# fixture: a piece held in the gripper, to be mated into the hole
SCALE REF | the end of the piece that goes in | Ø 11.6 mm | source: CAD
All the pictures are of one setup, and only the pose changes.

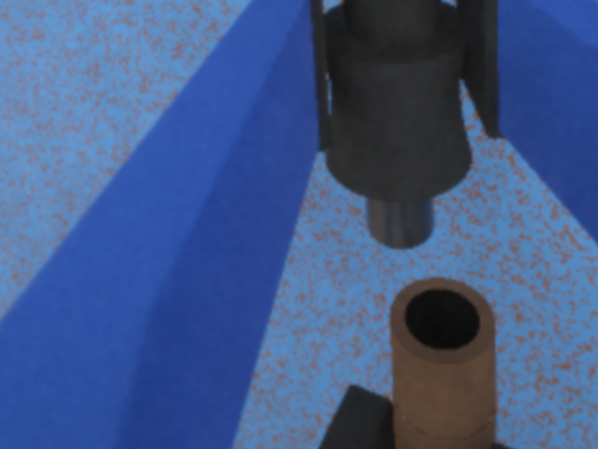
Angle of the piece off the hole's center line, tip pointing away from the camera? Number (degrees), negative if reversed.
0
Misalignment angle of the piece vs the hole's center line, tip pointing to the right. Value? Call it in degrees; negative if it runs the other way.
0
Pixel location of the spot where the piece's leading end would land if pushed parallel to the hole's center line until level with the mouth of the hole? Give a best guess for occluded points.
(404, 317)

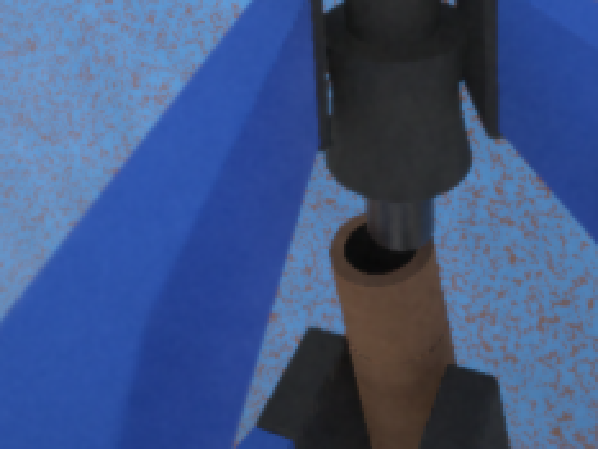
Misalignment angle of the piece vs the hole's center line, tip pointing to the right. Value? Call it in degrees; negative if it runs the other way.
-8
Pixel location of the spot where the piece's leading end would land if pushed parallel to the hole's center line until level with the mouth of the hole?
(405, 249)

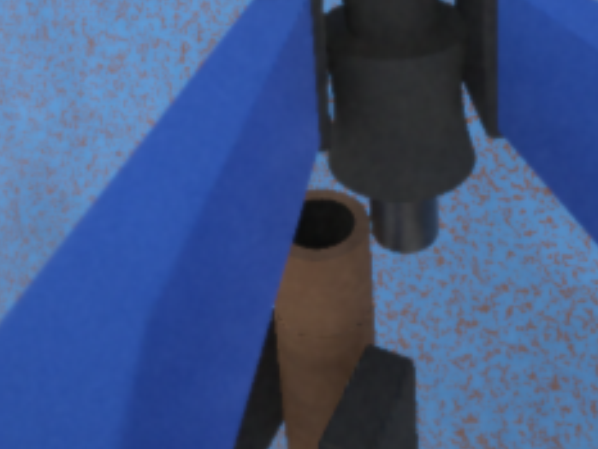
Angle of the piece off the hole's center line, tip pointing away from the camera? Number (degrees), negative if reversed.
-1
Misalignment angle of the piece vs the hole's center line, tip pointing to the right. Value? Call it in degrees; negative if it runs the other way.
1
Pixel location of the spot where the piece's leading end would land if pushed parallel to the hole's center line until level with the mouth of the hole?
(405, 249)
